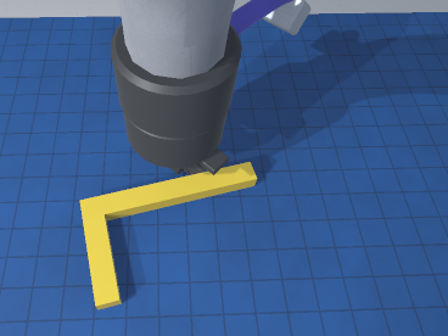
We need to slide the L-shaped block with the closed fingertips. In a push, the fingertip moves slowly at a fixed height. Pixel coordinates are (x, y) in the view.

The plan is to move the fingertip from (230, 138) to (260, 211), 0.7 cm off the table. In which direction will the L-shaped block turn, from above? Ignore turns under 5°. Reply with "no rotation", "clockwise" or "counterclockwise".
clockwise
